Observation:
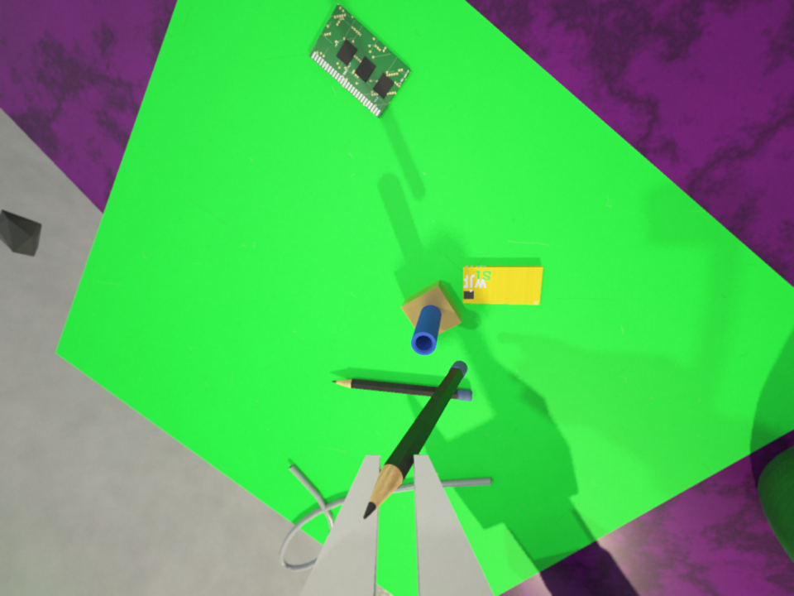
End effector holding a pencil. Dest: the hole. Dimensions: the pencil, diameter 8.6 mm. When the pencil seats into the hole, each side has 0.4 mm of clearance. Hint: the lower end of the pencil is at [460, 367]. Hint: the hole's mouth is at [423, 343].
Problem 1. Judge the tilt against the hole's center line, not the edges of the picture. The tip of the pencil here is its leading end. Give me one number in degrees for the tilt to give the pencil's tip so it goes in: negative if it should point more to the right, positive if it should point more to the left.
+13°
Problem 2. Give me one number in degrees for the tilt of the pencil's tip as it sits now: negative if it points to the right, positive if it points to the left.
-13°
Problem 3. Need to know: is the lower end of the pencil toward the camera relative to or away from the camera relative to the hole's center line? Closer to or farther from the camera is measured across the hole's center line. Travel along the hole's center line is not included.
Away
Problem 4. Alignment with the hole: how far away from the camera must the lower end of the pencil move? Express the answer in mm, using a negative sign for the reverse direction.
-9.1
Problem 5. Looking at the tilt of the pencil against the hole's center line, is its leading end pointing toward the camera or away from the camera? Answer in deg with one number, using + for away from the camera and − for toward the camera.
8
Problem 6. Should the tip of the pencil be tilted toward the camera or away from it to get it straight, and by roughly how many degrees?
Toward the camera, 8°
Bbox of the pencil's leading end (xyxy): [454, 361, 466, 372]
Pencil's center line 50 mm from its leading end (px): [433, 408]
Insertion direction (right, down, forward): [0.18, -0.33, 0.93]
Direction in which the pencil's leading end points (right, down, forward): [0.39, -0.17, 0.91]
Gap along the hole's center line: 3.3 mm
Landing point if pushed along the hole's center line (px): [460, 364]
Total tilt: 15 degrees
